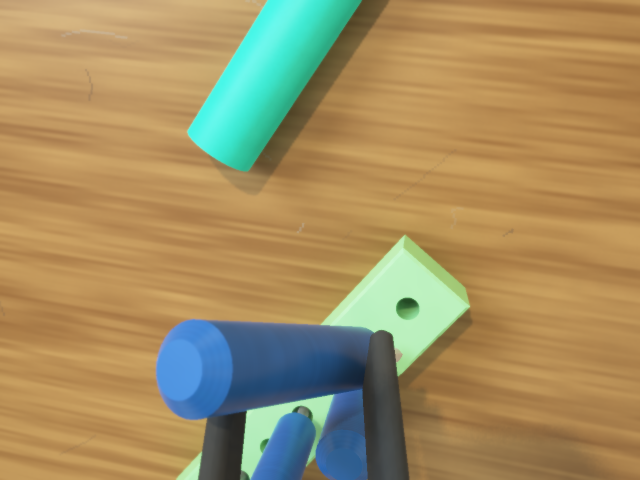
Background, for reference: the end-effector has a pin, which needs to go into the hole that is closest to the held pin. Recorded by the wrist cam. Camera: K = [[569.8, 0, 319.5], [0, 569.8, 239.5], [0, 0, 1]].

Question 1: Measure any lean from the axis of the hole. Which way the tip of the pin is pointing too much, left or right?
It points too much to the right.

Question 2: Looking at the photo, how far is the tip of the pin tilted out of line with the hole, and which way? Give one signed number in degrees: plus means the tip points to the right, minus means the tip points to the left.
20°

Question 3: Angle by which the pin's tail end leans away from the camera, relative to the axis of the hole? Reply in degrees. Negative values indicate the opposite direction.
-19

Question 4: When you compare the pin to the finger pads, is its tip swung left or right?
right

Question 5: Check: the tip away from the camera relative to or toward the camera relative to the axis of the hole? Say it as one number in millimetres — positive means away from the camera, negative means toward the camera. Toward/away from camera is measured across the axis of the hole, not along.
0.6
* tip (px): [401, 354]
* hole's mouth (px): [407, 308]
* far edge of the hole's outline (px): [406, 319]
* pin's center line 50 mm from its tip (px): [245, 365]
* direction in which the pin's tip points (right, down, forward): [0.48, 0.15, 0.87]
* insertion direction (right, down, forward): [0.17, -0.20, 0.96]
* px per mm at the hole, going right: 4.4
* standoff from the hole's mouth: 25.5 mm
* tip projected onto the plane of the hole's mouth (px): [405, 310]
